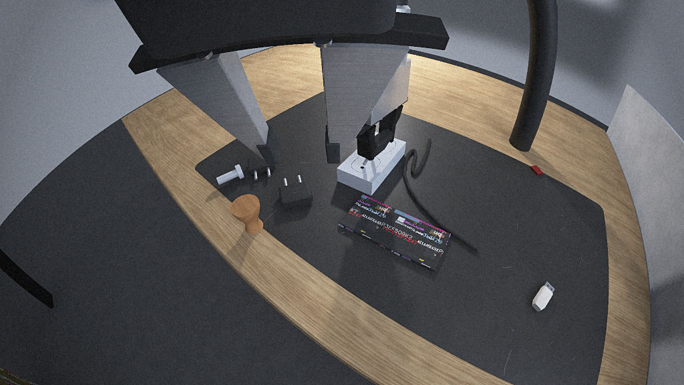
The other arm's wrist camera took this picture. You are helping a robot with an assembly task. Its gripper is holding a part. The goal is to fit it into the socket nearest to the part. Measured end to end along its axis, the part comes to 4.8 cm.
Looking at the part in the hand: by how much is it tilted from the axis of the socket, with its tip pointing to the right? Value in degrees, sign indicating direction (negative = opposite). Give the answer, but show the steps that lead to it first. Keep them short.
Tip at [368, 161]
30 mm back along its center line: [377, 145]
If it were straight, that would be at [368, 142]
The difference has a component of 8.5 px to the right
At about 0.82 px/mm, that's 8.5 / 0.82 = 10.4 mm
Its top leans asin(10.4 / 30) = 20° that way, so its tip points to the left
So: -20
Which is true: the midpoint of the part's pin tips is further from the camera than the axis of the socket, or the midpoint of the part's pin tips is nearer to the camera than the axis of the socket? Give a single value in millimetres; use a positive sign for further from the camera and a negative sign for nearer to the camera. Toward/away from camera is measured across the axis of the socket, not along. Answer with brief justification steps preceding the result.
Tip at [368, 161], socket at [365, 163]
Gap along the axis ≈ 1.5 mm
Pushed straight in, it lands at [368, 162]
Its miss has a component of 1.5 px further from the camera
Scale that way ≈ 0.48 px/mm
Offset = 1.5 / 0.48 = 3.1 mm
So: 3.1
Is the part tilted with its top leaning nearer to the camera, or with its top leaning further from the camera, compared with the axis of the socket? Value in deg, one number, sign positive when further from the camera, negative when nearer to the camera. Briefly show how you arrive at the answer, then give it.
Tip at [368, 161]
30 mm back along its center line: [377, 145]
If it were straight, that would be at [368, 142]
The difference has a component of 1.8 px nearer to the camera
At about 0.46 px/mm, that's 1.8 / 0.46 = 3.9 mm
Its top leans asin(3.9 / 30) = 7° that way, so its tip points further from the camera
So: -7
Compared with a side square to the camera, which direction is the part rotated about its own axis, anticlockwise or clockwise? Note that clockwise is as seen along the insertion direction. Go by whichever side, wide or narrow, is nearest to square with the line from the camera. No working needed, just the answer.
Clockwise
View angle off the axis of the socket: 51 degrees
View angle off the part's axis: 47 degrees
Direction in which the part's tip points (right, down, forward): [-0.30, 0.54, 0.78]
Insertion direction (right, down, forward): [0.03, 0.71, 0.71]
